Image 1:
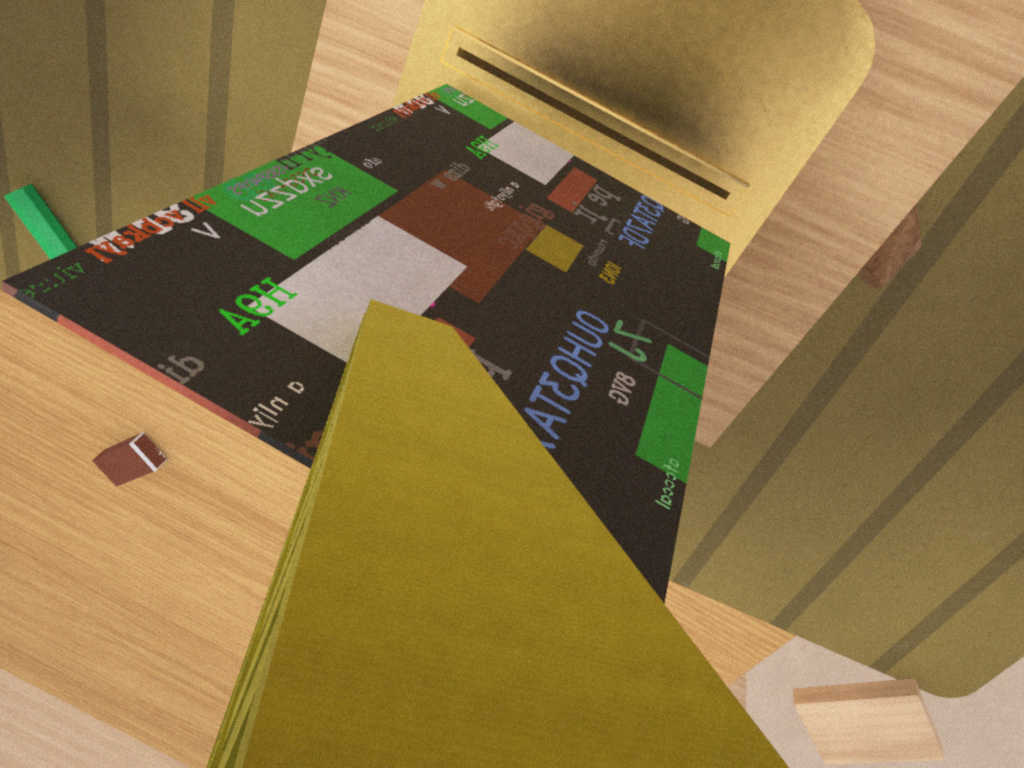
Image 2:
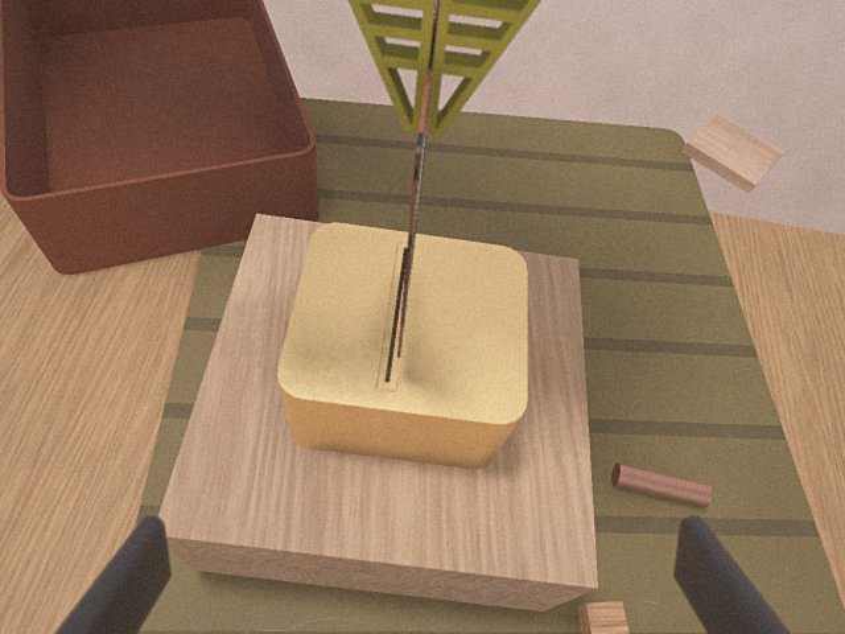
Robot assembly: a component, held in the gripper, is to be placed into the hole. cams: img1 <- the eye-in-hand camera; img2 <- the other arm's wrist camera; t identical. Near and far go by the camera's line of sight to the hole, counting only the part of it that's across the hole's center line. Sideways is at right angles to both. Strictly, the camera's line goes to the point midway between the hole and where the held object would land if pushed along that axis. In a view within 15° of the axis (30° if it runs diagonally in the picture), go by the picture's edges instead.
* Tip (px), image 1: (587,165)
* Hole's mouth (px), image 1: (593,124)
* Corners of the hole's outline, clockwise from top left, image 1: (463,49), (726,190), (722,198), (460,57)
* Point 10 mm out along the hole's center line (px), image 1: (583,139)
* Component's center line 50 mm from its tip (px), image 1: (487,280)
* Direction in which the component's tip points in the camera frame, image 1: [0.30, -0.50, 0.81]
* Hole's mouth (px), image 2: (397,309)
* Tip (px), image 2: (408,282)
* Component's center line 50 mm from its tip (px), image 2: (419,176)
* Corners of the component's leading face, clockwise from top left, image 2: (415,220), (417,220), (400,354), (397,354)
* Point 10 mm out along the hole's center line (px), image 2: (399,293)
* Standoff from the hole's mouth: 0.013 m
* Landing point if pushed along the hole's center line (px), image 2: (405,304)
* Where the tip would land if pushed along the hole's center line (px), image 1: (599,143)

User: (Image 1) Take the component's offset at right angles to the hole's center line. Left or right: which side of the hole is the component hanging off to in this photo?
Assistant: right

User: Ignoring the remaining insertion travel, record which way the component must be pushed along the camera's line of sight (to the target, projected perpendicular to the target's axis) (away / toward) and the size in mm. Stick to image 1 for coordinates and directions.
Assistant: Toward, 2 mm

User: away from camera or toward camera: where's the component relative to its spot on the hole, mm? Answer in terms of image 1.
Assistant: away from camera, 2 mm

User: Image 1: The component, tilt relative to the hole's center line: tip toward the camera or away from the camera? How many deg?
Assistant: Away, 1°

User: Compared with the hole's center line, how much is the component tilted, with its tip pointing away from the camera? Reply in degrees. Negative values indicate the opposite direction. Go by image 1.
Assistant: 1

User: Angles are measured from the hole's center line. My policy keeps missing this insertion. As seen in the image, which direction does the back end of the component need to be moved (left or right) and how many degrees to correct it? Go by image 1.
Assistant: Right, 4 degrees

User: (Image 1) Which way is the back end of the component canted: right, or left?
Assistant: It's canted left.
